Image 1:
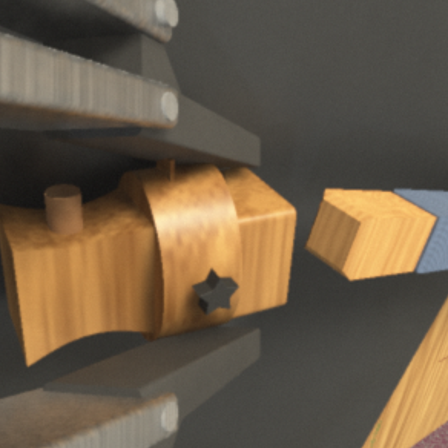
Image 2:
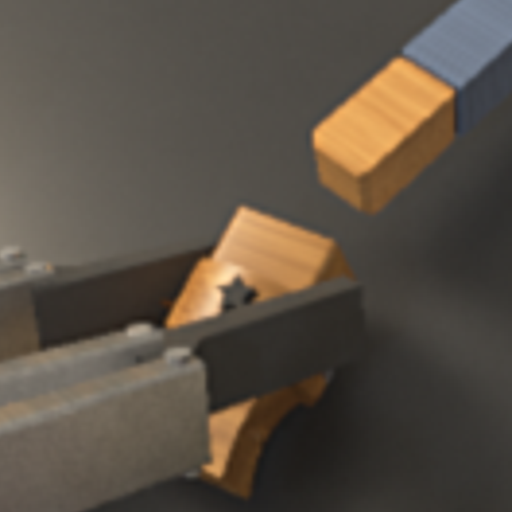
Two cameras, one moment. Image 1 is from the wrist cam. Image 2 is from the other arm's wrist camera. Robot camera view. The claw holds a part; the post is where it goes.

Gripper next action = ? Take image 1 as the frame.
Tilt the part's back end 8° up in the image and 17° toward the camera, pivoting on its leading end. Shift the part 0.8 mm down in the image and 8.2 mm toward the camera. Then guide it straight on.
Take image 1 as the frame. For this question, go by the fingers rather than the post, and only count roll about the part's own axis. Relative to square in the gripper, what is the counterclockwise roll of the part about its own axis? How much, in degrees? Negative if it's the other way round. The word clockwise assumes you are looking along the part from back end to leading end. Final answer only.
-27
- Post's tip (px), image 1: (332, 234)
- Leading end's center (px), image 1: (264, 234)
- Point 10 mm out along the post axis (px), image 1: (307, 235)
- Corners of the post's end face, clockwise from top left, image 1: (323, 198), (361, 222), (342, 270), (306, 245)
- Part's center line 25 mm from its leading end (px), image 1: (168, 252)
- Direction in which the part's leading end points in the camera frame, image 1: [0.83, -0.16, 0.53]
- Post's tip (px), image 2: (338, 179)
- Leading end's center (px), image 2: (302, 249)
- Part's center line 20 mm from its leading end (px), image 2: (263, 320)
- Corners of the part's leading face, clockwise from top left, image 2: (238, 205), (338, 242), (362, 290), (269, 254)
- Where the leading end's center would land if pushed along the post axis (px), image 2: (350, 204)
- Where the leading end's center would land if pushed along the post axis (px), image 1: (309, 232)
